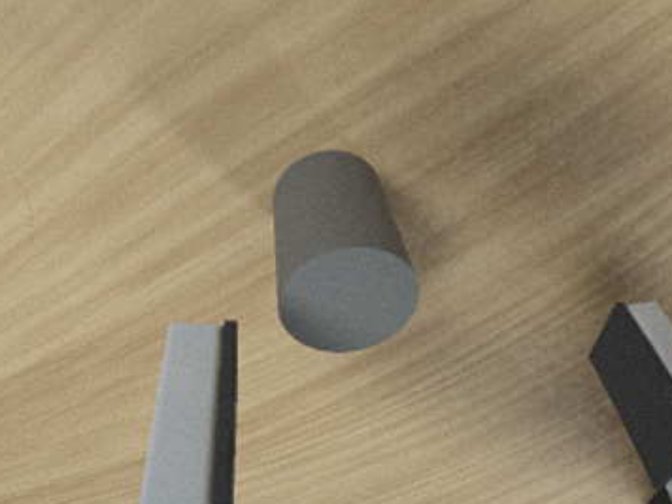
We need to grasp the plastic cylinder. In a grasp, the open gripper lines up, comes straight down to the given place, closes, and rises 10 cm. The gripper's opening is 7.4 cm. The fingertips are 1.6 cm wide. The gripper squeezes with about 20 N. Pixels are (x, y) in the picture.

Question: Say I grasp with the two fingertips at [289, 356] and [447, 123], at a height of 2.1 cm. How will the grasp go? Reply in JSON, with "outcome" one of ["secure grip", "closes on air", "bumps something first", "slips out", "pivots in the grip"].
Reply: {"outcome": "secure grip"}
